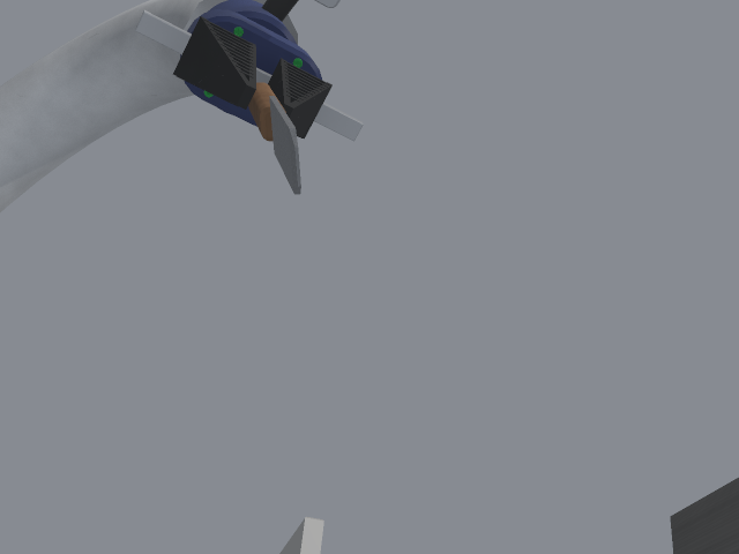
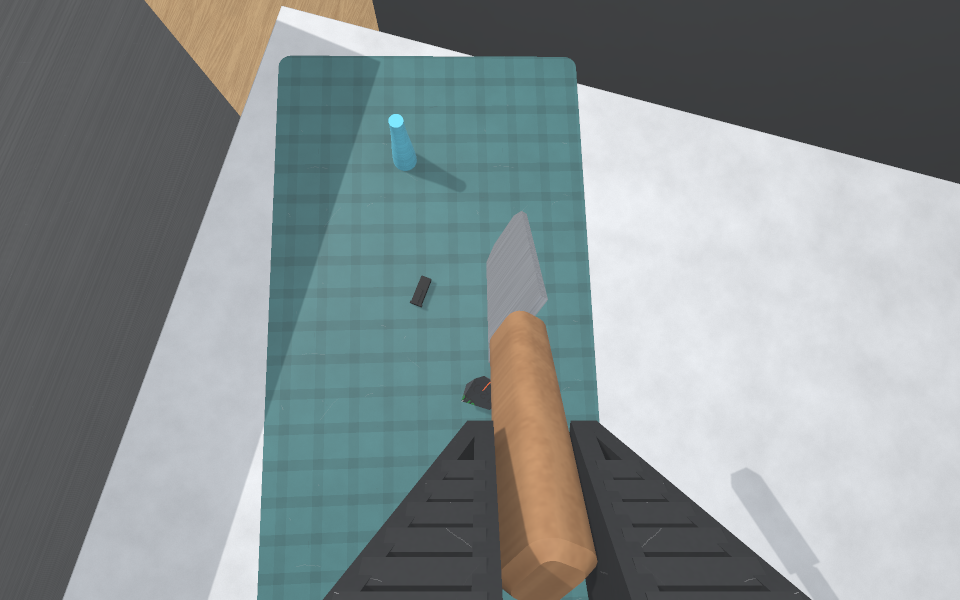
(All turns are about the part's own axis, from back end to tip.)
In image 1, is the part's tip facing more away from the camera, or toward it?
toward
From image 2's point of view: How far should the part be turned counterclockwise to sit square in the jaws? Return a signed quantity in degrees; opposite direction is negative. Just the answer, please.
31.6
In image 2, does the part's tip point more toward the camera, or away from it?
away
